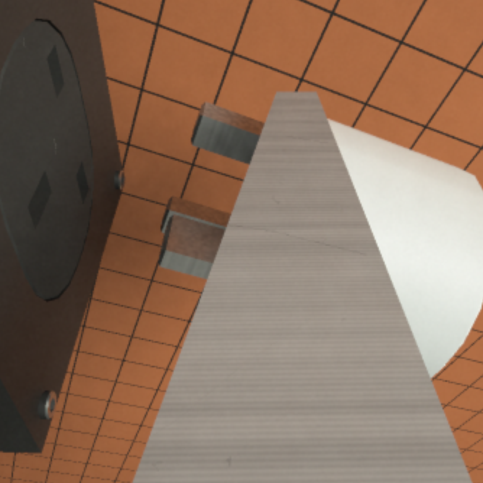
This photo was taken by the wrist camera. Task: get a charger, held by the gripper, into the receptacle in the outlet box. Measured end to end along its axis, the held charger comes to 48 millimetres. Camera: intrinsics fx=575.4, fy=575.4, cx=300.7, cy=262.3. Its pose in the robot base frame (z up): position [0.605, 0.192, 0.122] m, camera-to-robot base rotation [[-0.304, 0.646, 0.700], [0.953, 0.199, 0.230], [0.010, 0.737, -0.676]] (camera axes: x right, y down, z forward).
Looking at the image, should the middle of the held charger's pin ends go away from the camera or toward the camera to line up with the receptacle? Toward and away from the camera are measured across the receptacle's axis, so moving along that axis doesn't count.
toward
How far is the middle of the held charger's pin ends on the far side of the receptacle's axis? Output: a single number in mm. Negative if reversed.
+4.0
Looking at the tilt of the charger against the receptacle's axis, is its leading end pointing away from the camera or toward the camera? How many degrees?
toward, 12°
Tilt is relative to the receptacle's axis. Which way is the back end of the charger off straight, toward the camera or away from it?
Away from the camera, by 12°.
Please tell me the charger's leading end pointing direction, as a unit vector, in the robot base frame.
[-0.10, -1.00, -0.01]
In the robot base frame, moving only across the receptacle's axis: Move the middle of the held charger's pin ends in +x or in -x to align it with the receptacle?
-x
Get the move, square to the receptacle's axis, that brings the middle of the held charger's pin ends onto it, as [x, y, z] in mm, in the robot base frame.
[-6.4, -1.4, -0.4]
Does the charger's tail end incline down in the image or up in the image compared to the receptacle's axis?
down
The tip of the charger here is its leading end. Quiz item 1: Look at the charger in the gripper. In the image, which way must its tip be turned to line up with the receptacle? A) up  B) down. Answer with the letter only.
B
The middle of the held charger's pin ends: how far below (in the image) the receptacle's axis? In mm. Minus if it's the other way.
+5.2
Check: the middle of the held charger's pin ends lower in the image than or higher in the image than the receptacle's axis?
lower
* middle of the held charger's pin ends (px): x=171, y=207
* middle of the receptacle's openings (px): x=54, y=167
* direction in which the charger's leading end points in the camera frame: [-0.92, -0.27, -0.29]
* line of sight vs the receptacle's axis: 71°
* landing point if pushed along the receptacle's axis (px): x=62, y=200
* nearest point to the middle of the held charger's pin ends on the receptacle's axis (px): x=168, y=174
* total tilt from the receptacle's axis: 18°
